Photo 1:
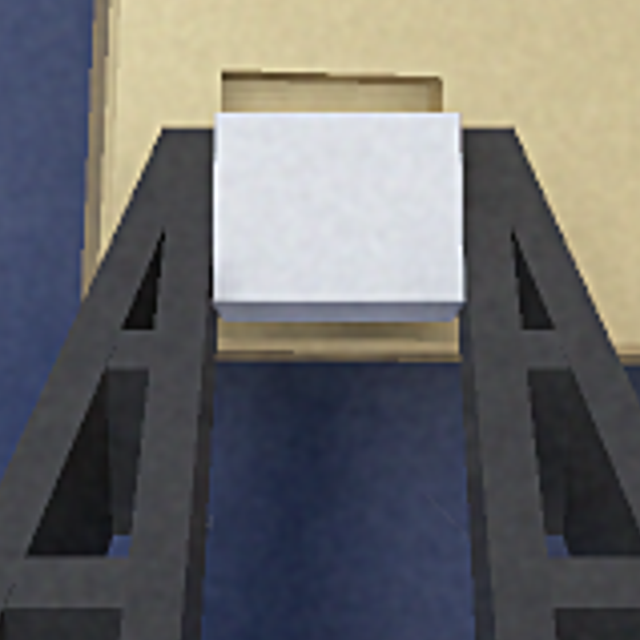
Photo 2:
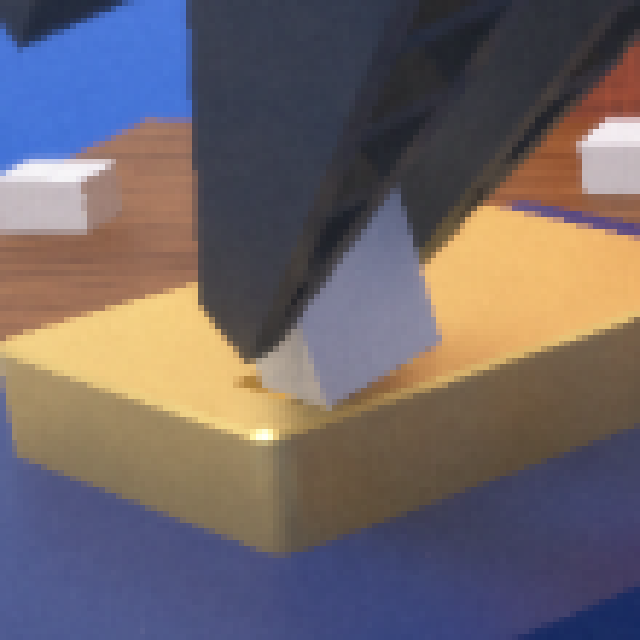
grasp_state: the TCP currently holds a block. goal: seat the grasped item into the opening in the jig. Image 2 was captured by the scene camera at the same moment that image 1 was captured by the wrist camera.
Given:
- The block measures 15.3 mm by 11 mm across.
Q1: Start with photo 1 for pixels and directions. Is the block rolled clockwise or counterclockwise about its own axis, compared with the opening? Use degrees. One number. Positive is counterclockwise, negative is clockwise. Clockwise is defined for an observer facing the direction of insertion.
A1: 0
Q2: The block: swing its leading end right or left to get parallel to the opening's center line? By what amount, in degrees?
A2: 11° left
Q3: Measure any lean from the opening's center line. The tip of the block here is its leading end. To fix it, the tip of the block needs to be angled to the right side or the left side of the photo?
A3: It needs to be angled to the left side.
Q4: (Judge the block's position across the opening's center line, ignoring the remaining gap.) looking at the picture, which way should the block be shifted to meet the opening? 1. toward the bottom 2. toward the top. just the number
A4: 2
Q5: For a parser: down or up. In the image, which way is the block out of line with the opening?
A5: down
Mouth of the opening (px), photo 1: (332, 159)
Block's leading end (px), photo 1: (338, 235)
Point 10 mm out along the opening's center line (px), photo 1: (360, 141)
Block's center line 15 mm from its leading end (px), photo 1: (338, 213)
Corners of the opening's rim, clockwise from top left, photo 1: (221, 70), (441, 76), (445, 250), (218, 246)
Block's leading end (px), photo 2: (353, 365)
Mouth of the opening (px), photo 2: (325, 371)
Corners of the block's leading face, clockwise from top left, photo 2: (263, 388), (378, 324), (442, 342), (327, 409)
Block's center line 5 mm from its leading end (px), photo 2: (340, 322)
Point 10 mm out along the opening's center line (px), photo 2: (312, 279)
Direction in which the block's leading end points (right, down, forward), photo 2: [0.18, 0.85, 0.49]
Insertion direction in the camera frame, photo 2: [0.06, 0.93, 0.37]
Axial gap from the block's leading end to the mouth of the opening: 1.6 mm
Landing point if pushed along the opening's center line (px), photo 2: (355, 380)
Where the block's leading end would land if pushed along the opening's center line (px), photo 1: (333, 237)
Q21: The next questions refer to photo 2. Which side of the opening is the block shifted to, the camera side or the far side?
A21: The camera side, 4.2 mm.
